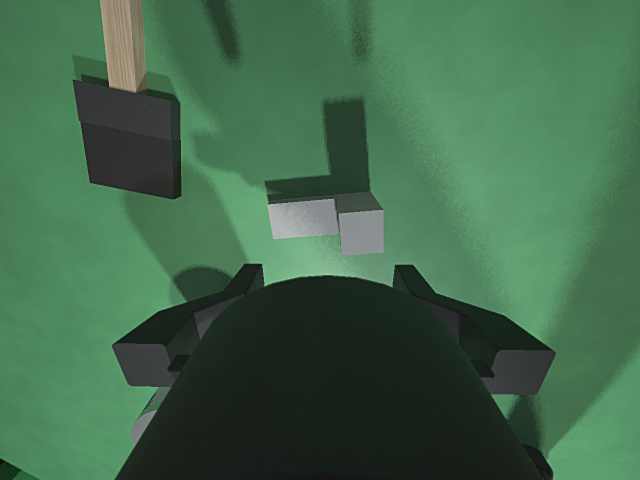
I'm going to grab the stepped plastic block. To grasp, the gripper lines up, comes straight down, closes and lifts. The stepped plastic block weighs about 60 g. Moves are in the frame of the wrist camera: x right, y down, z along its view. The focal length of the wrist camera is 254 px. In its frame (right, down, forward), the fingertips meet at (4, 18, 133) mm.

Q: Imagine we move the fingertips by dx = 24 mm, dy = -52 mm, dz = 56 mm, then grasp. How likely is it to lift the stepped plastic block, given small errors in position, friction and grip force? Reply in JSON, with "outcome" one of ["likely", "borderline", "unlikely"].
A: {"outcome": "borderline"}

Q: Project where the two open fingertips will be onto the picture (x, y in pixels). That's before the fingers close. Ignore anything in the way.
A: (312, 194) and (404, 194)

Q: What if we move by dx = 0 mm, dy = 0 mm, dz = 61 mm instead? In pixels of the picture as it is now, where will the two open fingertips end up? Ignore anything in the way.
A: (281, 263) and (370, 264)

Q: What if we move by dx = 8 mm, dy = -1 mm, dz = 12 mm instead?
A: (282, 269) and (402, 270)

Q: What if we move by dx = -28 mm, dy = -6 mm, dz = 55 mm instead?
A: (242, 256) and (334, 257)

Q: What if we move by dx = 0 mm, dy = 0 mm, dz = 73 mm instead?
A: (283, 262) and (367, 262)

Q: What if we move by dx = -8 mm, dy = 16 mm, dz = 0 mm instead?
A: (248, 304) and (378, 305)

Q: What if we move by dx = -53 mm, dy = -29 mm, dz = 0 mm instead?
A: (163, 220) and (291, 220)

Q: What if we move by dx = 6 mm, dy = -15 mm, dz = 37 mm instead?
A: (283, 244) and (385, 244)

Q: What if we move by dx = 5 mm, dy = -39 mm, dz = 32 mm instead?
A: (281, 208) and (386, 208)
